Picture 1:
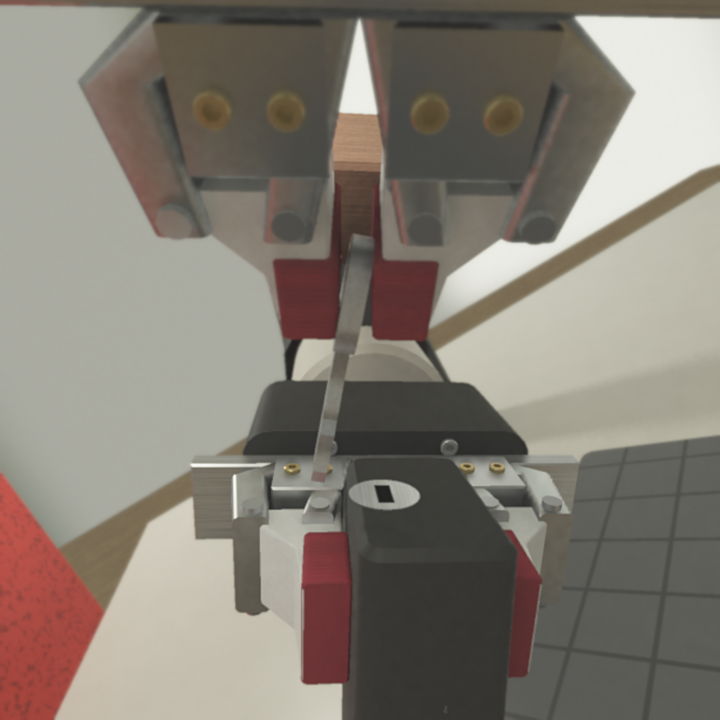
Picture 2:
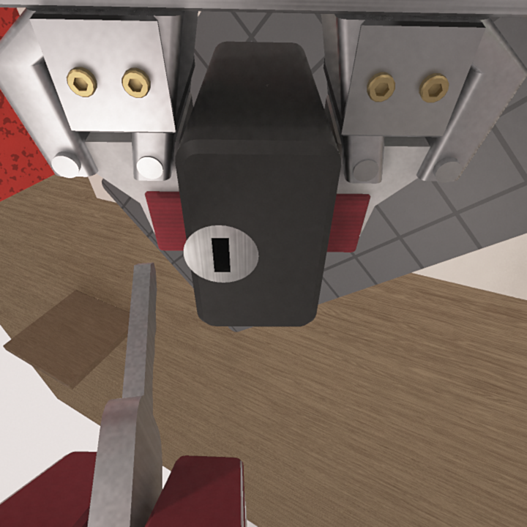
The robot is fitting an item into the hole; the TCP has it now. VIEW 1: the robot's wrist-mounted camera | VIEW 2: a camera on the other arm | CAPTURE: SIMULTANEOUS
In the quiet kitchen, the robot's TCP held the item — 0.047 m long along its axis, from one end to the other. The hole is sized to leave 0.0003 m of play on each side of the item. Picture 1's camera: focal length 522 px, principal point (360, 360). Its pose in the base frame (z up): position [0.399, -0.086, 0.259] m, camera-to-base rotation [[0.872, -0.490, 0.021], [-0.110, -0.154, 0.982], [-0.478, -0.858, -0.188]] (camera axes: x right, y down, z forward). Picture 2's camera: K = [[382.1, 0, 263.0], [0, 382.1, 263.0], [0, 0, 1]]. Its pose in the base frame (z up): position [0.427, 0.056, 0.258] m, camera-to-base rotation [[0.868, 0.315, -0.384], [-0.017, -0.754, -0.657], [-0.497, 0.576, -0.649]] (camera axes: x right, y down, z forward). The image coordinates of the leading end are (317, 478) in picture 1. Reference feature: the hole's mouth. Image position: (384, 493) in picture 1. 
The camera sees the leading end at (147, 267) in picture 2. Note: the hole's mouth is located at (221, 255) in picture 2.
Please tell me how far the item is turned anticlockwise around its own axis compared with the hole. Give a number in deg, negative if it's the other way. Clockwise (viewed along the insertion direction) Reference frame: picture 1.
-1
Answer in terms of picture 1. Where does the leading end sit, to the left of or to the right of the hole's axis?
Left
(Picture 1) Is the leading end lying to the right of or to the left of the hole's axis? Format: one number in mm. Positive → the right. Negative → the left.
-13
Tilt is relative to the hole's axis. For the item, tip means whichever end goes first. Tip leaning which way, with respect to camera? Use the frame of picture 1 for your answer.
Away from the camera.
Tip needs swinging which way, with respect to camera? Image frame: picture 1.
Toward the camera.
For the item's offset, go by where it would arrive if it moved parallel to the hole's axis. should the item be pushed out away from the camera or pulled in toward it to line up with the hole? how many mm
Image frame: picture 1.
pushed out away from the camera, 1 mm
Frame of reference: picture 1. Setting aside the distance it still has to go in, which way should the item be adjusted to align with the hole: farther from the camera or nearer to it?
Farther
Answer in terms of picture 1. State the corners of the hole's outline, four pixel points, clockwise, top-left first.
(373, 485), (389, 485), (395, 503), (378, 503)
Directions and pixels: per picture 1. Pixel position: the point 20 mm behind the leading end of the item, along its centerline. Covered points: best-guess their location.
(336, 382)
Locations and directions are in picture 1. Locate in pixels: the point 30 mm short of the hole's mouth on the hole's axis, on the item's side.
(389, 343)
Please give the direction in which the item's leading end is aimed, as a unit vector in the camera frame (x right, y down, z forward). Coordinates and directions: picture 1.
[-0.19, 0.95, 0.24]
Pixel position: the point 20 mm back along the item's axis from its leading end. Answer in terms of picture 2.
(141, 368)
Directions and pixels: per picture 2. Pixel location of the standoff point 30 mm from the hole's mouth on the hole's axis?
(203, 407)
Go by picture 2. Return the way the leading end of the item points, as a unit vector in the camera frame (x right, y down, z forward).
[-0.16, -0.73, 0.67]
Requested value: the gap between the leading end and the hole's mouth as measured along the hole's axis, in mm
3 mm
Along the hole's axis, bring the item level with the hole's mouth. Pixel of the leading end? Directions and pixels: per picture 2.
(151, 255)
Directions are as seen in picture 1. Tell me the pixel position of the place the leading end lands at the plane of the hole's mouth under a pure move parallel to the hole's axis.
(317, 494)
